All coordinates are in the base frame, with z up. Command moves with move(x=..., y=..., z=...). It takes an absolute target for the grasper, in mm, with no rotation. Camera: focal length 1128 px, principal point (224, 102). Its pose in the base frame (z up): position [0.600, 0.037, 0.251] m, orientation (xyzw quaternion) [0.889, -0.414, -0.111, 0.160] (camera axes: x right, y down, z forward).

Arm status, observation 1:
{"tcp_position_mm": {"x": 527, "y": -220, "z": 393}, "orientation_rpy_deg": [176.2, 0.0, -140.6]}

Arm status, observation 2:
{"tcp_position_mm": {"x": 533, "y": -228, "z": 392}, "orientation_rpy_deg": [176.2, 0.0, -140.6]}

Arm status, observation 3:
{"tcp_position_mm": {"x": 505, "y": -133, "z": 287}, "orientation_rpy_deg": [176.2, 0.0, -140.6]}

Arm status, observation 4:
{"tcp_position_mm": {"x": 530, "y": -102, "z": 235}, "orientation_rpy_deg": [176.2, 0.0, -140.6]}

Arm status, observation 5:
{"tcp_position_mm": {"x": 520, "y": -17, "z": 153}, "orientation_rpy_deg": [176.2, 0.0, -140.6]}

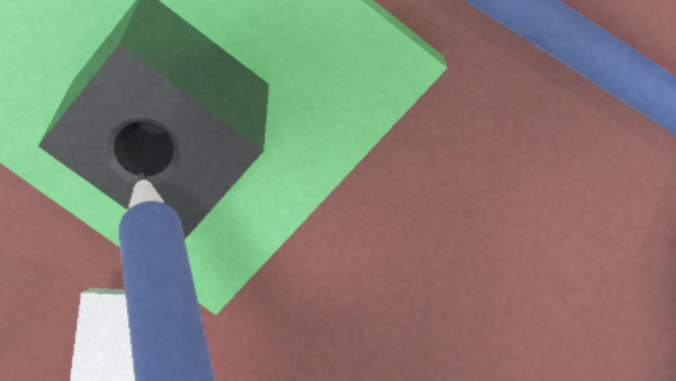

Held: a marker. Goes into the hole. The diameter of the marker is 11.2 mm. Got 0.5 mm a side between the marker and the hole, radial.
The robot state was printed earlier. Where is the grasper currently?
{"x": 520, "y": -17, "z": 153}
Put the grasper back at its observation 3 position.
move(x=505, y=-133, z=287)
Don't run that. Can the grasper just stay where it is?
move(x=520, y=-17, z=153)
